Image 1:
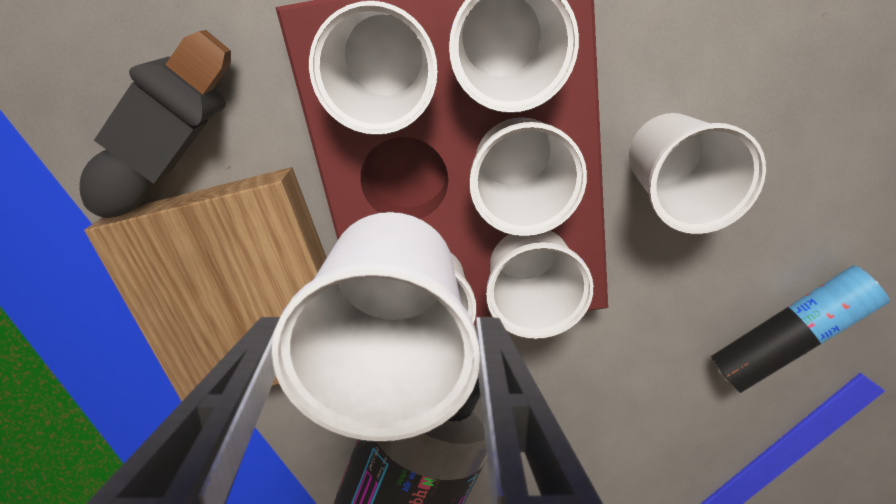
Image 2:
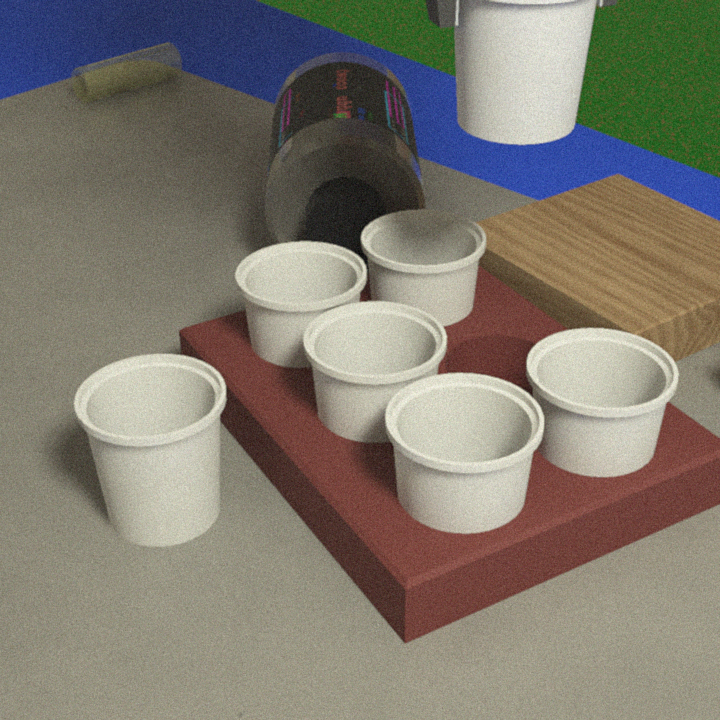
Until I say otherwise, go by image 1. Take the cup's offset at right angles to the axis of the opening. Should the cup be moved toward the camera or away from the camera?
away from the camera

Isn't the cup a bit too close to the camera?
Yes

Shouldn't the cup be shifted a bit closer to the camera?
No
